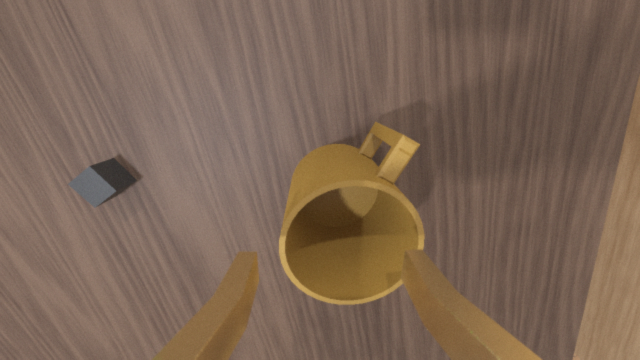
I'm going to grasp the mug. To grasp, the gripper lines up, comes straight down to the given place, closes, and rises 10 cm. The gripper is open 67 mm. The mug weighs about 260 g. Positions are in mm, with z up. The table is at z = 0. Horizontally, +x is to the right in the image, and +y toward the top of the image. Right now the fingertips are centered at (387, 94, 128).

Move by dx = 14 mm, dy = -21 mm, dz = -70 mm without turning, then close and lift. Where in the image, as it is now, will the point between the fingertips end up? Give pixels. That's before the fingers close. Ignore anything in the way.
(341, 226)

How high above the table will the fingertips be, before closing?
59 mm

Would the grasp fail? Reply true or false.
true

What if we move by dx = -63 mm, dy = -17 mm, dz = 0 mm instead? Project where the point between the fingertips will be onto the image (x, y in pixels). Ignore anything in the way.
(199, 297)

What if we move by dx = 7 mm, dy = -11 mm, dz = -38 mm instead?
(337, 239)

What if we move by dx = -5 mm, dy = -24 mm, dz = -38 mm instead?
(318, 257)

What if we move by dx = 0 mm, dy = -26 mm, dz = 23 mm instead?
(334, 354)
